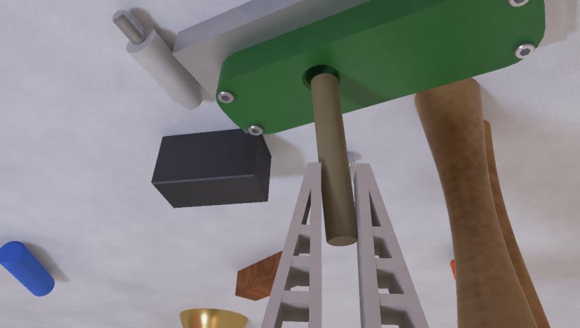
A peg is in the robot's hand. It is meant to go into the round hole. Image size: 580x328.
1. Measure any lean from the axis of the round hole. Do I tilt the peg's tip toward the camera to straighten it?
No.

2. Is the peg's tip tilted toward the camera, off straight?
Yes.

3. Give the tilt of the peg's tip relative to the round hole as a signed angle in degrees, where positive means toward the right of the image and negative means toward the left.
-5.0°

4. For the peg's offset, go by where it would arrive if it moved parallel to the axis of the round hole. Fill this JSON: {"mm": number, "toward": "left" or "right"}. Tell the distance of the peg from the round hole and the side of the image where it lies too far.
{"mm": 0.8, "toward": "right"}

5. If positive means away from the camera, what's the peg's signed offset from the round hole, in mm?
-2.0 mm
